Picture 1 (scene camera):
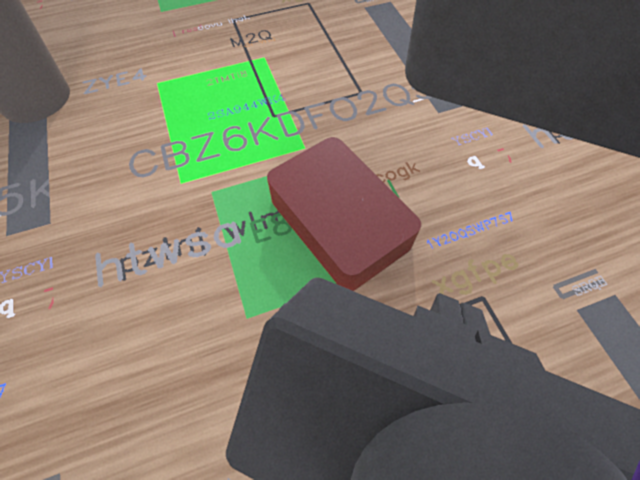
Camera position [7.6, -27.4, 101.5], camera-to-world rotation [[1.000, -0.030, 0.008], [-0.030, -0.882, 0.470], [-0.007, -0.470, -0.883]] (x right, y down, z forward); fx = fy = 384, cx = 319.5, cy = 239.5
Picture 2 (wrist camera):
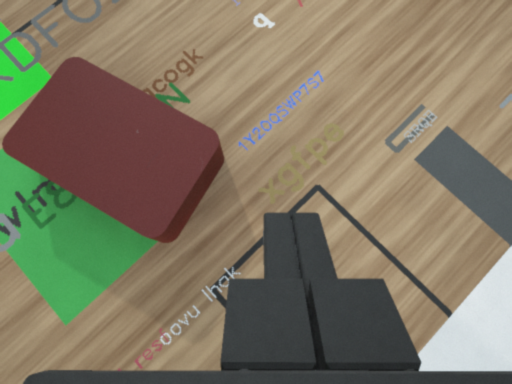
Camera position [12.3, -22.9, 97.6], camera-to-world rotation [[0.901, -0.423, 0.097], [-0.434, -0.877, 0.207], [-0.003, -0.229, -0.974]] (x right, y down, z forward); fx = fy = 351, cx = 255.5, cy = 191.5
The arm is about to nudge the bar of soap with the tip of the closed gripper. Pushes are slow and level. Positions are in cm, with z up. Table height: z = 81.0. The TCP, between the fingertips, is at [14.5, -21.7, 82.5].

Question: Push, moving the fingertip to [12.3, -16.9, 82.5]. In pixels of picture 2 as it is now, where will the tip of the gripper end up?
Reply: [200, 151]

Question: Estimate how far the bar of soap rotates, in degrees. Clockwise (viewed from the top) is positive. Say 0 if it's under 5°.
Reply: -12
